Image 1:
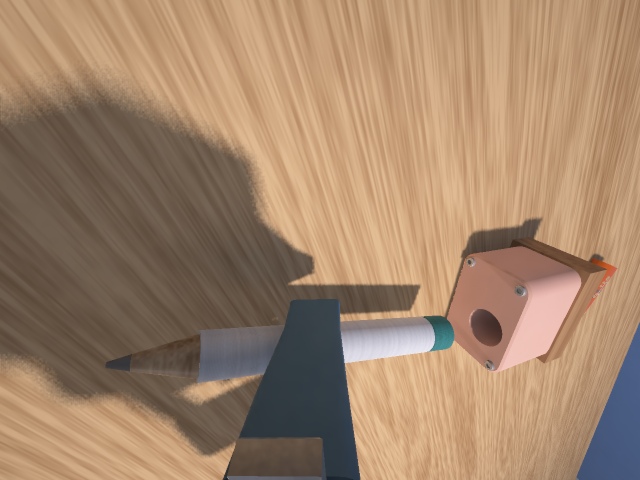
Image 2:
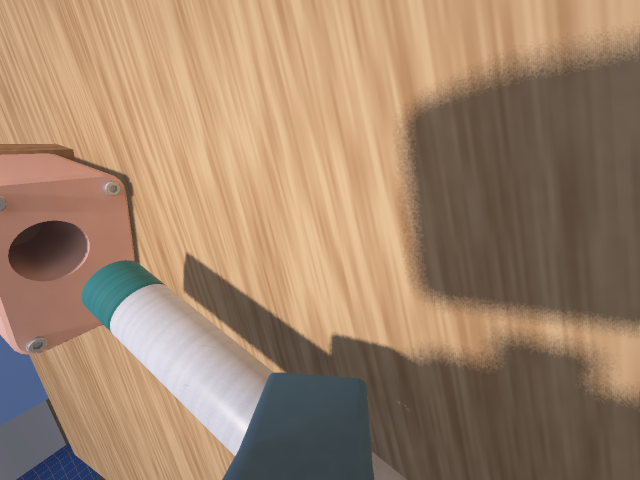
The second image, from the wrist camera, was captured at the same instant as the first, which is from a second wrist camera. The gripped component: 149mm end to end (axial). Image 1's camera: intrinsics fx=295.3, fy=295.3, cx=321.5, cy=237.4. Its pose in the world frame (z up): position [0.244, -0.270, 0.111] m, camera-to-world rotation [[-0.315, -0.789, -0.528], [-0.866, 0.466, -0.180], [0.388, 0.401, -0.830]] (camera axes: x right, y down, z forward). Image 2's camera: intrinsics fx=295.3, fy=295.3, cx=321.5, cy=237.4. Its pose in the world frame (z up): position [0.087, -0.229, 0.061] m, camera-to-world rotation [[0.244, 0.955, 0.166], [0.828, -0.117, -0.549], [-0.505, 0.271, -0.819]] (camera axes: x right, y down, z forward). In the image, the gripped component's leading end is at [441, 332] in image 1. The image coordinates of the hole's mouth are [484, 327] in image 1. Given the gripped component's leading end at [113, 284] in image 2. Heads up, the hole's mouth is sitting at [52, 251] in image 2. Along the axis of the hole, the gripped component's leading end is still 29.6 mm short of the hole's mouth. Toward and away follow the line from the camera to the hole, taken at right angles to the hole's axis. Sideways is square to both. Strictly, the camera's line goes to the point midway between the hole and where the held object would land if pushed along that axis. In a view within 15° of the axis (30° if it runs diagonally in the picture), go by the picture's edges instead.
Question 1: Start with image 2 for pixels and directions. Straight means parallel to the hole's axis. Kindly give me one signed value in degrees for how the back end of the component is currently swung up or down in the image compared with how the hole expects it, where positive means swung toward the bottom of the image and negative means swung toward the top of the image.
+10.4°
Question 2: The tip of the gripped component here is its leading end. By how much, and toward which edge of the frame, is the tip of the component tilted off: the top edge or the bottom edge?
10.4° toward the top edge
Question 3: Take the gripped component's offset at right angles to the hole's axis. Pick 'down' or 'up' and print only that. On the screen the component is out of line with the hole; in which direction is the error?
down
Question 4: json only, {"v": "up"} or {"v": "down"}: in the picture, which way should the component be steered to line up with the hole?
{"v": "up"}
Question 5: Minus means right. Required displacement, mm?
2.8 mm
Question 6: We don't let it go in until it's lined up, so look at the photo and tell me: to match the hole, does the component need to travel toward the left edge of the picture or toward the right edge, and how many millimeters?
Toward the left edge, 2.8 mm
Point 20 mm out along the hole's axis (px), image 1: [458, 335]
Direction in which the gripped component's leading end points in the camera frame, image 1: [0.89, 0.07, 0.45]
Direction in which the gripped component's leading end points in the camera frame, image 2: [-0.82, -0.45, 0.35]
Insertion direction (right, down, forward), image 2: [-0.85, -0.29, 0.43]
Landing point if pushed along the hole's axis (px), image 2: [66, 253]
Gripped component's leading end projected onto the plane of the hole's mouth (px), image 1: [480, 320]
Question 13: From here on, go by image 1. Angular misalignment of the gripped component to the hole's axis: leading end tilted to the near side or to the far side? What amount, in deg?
8.3° to the far side
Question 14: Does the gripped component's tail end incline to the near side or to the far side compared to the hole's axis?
Near side
